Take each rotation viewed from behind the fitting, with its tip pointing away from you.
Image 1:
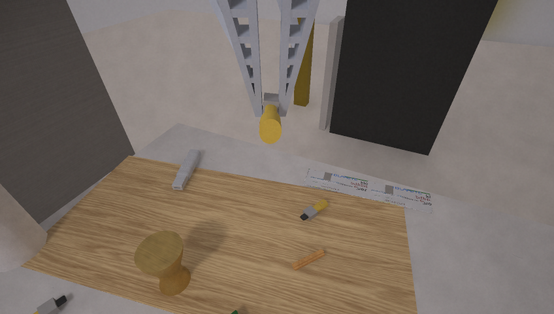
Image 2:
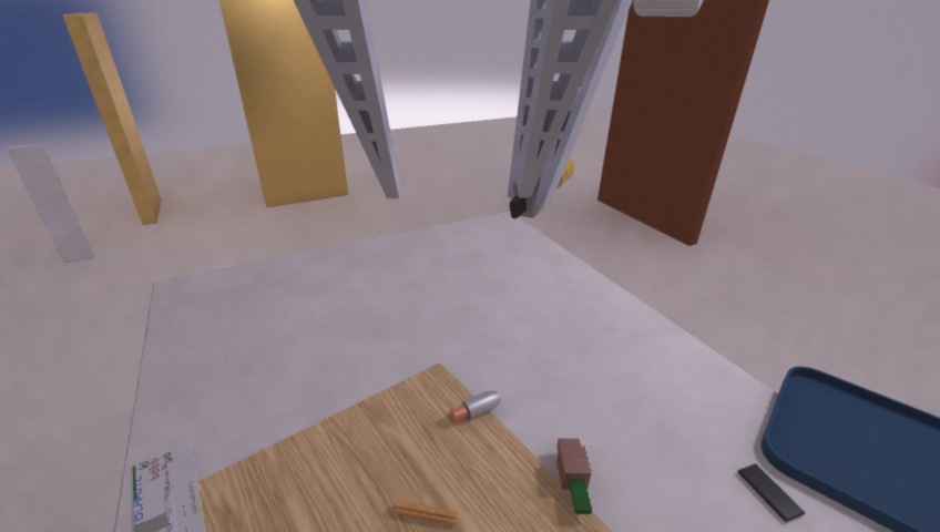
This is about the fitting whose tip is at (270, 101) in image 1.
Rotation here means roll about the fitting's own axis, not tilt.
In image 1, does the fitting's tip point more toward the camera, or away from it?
Away

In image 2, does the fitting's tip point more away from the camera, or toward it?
Toward
